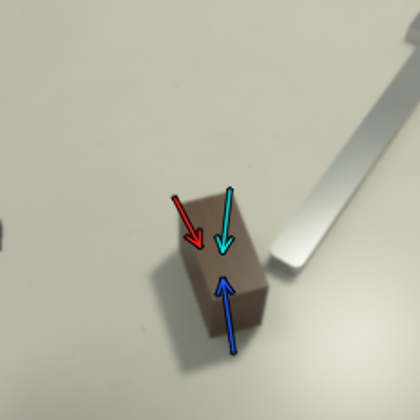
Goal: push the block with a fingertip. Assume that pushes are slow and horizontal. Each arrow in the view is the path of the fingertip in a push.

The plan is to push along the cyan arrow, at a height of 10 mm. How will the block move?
It slides along with almost no turn.
